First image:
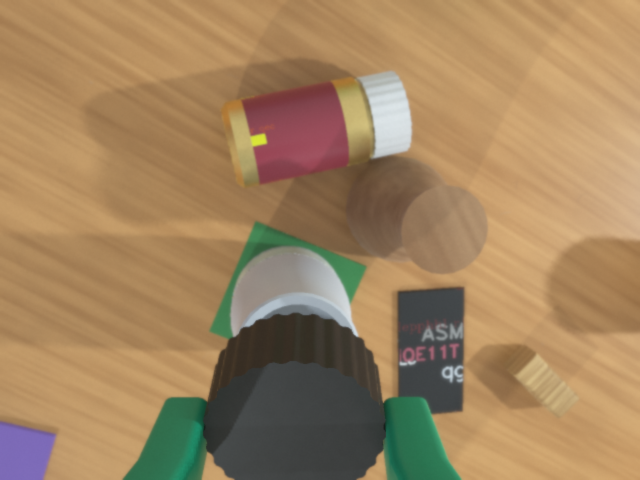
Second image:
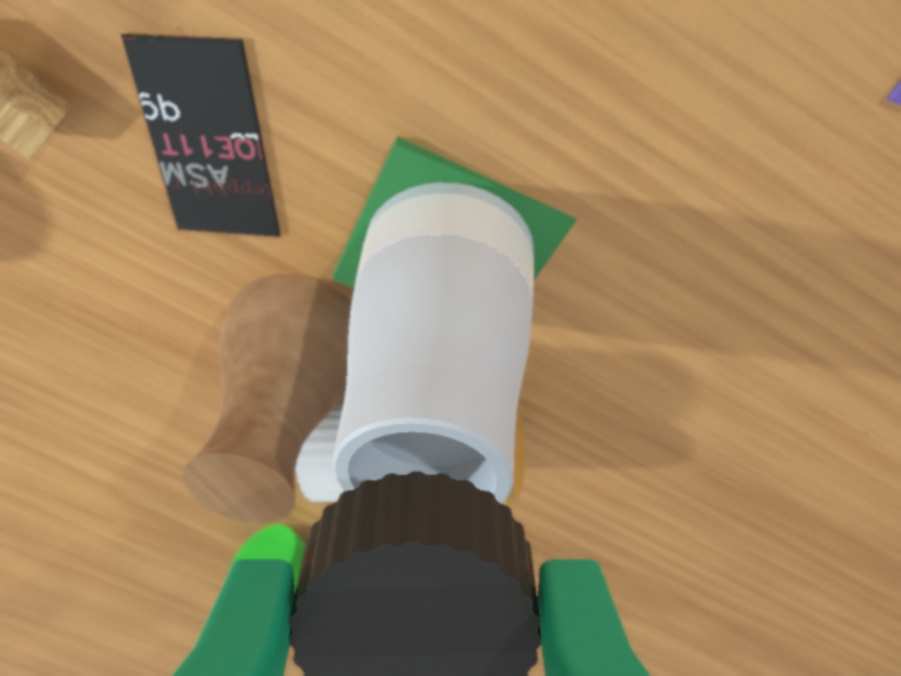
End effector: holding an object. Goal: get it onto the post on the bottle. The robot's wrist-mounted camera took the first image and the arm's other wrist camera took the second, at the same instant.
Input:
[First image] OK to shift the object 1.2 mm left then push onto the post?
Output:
Not yet. That move goes the wrong way. Tilt the object's rear end 7.1 degrees right and 18.3 degrees closer to the camera, pivoting on its leading end. Shift the object 1.2 mm right. Then slide it straight on.
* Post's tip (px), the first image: (297, 355)
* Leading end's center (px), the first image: (296, 381)
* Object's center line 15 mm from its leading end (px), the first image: (294, 426)
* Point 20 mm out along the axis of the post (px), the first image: (302, 381)
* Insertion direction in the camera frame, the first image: [-0.08, -0.14, 0.99]
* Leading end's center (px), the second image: (418, 565)
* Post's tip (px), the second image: (422, 478)
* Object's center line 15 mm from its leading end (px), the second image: (415, 629)
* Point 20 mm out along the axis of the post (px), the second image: (410, 574)
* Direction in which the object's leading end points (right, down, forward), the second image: [0.00, -0.46, 0.89]
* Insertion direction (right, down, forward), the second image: [0.08, -0.72, 0.69]
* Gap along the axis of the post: 18.4 mm
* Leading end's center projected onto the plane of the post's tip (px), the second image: (428, 477)
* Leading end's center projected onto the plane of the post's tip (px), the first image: (293, 357)
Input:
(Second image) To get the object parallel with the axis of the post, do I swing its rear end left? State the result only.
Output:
Yes
